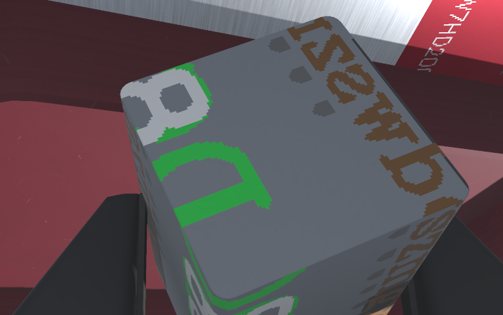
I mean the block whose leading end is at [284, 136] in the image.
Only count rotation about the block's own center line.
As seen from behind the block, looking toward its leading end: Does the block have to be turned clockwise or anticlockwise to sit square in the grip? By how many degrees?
anticlockwise, 23°
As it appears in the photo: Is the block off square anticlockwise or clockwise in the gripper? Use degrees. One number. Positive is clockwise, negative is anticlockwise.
-23
